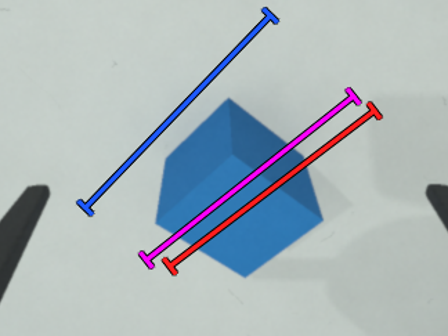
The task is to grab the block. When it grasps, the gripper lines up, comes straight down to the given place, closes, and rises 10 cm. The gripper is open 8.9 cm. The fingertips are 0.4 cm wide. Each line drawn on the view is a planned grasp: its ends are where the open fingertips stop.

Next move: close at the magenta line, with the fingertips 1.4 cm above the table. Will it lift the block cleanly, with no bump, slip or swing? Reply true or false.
true
